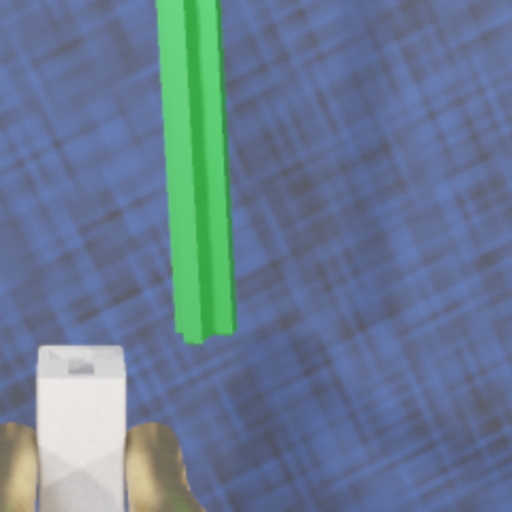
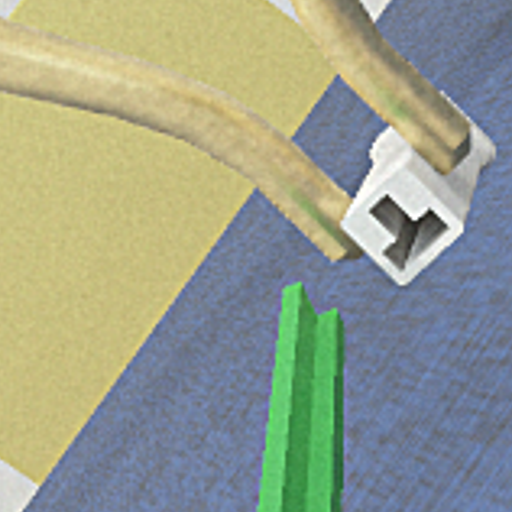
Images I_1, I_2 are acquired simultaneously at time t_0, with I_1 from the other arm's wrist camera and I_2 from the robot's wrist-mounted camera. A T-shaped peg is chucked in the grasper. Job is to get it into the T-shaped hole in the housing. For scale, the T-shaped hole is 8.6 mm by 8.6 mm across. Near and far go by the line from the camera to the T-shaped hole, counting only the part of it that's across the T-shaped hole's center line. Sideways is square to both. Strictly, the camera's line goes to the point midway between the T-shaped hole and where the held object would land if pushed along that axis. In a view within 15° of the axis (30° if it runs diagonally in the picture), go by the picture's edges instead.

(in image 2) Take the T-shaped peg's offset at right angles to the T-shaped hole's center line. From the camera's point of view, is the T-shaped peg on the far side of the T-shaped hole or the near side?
The far side

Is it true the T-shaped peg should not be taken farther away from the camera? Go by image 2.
Yes

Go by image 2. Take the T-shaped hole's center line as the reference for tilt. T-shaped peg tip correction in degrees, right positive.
8

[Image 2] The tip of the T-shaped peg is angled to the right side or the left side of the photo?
It is angled to the left side.

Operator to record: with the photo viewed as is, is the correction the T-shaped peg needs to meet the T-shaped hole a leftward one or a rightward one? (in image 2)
Rightward

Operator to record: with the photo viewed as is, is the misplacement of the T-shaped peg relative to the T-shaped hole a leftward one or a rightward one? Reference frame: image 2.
Leftward

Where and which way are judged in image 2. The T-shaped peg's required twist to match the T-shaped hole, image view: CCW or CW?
CCW

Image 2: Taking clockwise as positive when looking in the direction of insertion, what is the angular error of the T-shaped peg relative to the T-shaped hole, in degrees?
22°
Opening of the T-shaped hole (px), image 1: [81, 361]
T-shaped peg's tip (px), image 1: [201, 337]
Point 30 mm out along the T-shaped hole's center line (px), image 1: [80, 134]
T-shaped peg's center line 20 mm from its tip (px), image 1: [193, 182]
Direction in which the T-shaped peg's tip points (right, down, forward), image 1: [0.07, 0.99, 0.13]
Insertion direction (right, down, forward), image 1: [0.01, 0.97, 0.25]
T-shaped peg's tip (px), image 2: [304, 310]
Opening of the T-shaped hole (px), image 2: [402, 226]
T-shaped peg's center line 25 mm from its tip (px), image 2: [298, 387]
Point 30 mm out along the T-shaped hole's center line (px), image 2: [372, 297]
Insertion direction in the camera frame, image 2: [0.19, -0.25, 0.95]
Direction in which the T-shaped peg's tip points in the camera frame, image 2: [0.05, -0.29, 0.96]
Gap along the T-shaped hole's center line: 3.7 mm
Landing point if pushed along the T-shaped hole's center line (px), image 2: [309, 301]
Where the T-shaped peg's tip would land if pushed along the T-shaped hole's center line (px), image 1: [201, 364]

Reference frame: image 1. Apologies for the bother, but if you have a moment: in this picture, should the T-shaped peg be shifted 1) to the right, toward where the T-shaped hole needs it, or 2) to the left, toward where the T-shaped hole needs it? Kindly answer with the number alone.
2

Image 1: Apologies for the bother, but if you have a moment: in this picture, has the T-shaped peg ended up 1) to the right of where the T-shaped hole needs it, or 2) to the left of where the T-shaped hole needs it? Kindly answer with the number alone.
1
